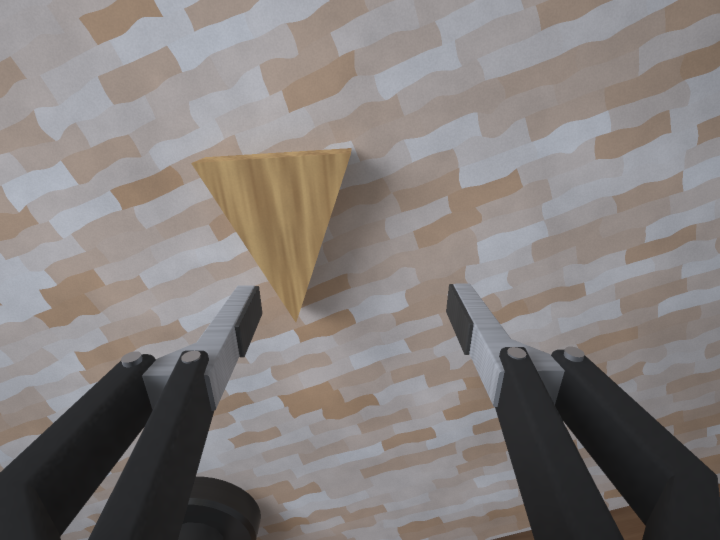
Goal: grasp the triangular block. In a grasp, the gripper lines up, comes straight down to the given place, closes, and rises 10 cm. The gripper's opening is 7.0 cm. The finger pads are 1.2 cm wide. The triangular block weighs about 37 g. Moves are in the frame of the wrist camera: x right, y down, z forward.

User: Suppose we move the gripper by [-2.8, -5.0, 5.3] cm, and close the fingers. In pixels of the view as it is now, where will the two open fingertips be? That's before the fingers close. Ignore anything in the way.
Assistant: [233, 194] and [369, 194]

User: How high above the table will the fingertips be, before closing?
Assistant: 0.6 cm

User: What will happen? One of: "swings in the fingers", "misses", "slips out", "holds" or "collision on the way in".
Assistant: collision on the way in
